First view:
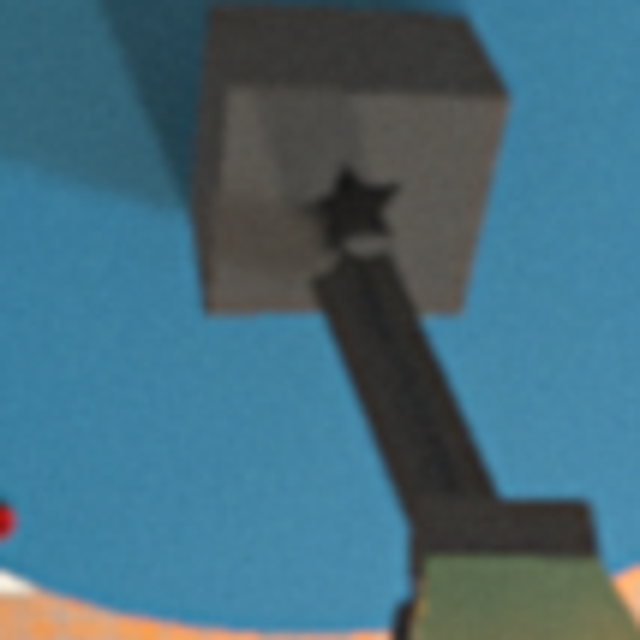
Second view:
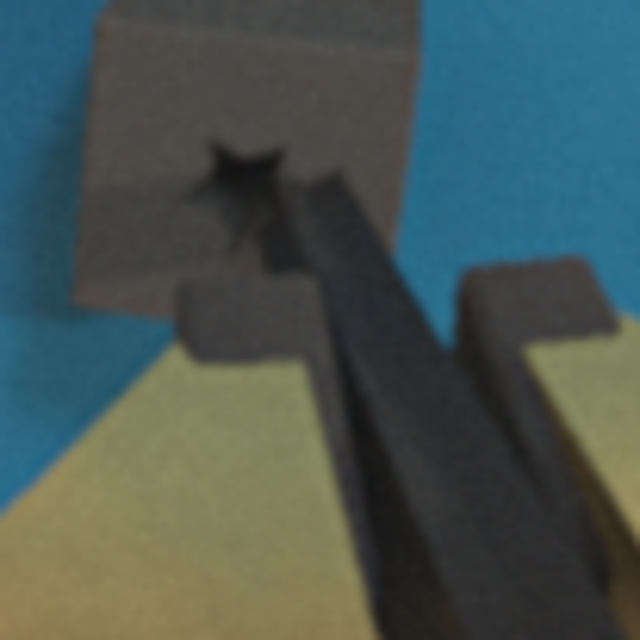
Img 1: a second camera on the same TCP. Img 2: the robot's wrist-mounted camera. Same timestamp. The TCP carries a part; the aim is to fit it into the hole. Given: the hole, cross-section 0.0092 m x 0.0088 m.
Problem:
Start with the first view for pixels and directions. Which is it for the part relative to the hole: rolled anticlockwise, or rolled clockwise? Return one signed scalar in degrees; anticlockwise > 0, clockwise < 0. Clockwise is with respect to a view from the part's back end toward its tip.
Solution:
6
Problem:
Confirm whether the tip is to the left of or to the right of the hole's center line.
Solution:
left
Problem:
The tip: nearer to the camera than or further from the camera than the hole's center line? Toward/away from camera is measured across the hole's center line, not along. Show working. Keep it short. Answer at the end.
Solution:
The first view: tip at (352, 273), hole at (352, 209)
The second view: tip at (306, 212), hole at (240, 191)
Let g be the gap along the axis, d the offset away from the first view's camera, and s the offset to the right in the first view
s ≈ -1.7 mm
In the first view it looks 5.5 mm out along the axis: 0.55 g + 0.83 d + 0.01 s = 5.5
In the second view it looks 0.2 mm out along the axis: 0.4 g - 0.48 d - 0.78 s = 0.2
Solving: g = 2.9 mm, d = 4.7 mm
Answer: further
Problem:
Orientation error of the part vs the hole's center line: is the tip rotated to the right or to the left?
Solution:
left
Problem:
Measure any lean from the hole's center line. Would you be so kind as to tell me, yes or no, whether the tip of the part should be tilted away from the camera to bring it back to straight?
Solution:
Yes
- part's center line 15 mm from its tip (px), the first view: (405, 399)
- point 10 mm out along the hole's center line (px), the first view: (372, 272)
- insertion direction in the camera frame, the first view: [-0.21, -0.76, 0.61]
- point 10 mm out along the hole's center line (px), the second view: (223, 246)
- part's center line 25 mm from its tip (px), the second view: (356, 324)
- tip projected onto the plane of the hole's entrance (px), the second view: (309, 197)
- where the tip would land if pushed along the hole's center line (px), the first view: (347, 256)
